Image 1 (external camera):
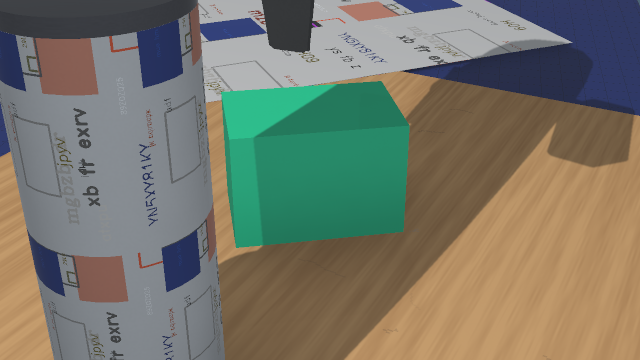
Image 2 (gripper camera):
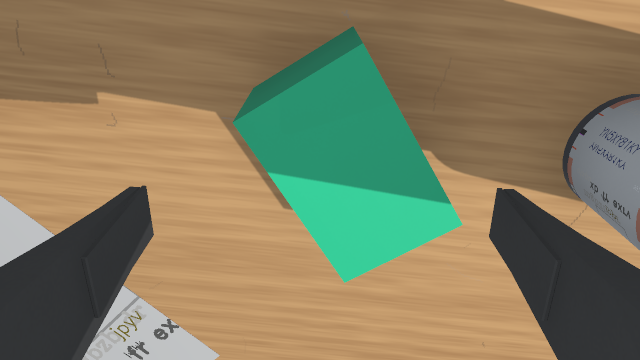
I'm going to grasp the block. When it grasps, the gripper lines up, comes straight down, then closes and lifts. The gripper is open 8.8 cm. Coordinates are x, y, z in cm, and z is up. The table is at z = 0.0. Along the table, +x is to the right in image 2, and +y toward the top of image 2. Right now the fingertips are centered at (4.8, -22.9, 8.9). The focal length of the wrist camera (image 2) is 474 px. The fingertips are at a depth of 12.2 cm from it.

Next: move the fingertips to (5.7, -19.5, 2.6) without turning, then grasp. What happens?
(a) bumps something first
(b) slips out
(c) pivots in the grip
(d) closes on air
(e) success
b
